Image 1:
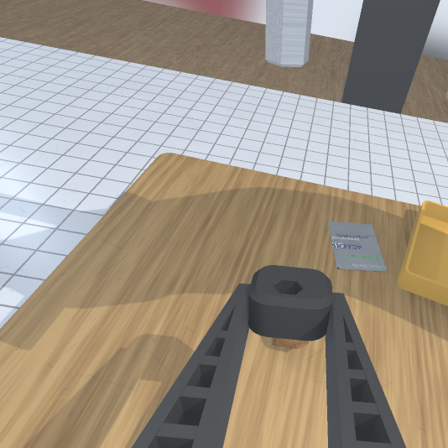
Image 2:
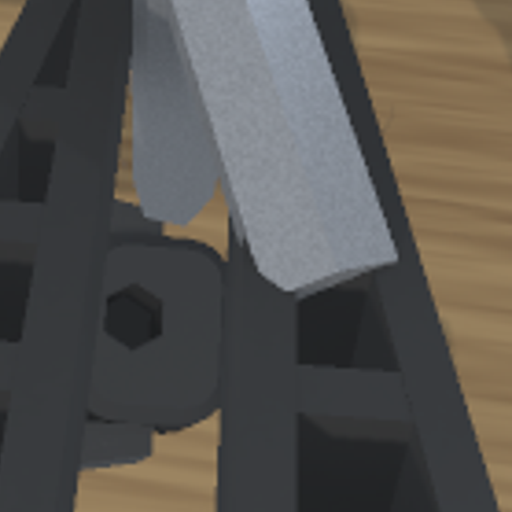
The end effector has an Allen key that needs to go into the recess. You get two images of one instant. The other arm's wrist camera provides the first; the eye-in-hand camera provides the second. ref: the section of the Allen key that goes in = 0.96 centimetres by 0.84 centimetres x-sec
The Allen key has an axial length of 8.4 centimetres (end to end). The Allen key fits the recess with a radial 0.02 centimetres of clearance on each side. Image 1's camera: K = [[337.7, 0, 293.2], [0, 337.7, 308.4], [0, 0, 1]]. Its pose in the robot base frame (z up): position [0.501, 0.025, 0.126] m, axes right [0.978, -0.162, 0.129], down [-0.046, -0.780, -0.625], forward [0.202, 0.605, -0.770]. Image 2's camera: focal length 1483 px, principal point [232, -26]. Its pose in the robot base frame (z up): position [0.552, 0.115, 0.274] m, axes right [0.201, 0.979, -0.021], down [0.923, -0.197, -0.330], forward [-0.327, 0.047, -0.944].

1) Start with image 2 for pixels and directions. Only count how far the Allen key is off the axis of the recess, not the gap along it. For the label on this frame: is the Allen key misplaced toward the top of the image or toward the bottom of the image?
Top
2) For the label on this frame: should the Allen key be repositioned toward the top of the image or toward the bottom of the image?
Bottom
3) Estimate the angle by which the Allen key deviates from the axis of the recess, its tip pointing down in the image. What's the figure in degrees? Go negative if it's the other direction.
0
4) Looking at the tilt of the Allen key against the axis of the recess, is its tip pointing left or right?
Right
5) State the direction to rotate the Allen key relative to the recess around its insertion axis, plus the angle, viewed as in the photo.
clockwise, 20°
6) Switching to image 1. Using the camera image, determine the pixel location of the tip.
[287, 62]
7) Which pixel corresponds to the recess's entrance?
[288, 286]
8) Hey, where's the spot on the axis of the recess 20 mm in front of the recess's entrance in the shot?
[293, 231]
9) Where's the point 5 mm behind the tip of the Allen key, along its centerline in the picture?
[288, 33]
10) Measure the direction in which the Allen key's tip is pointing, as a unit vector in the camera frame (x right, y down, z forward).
[-0.07, 0.69, 0.72]
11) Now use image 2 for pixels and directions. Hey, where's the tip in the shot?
[172, 188]
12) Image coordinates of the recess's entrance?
[134, 315]
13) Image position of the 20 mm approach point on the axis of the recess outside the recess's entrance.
[158, 293]
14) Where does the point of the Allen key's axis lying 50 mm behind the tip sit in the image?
[185, 42]
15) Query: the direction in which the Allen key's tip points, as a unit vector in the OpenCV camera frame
[-0.06, 0.38, 0.92]
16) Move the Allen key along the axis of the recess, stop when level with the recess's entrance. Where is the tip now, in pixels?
[97, 283]
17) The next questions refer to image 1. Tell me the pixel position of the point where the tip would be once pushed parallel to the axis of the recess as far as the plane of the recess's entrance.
[273, 295]
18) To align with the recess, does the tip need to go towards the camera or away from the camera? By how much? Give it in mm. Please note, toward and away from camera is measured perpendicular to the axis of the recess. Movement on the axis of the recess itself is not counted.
Away, 5.9 mm
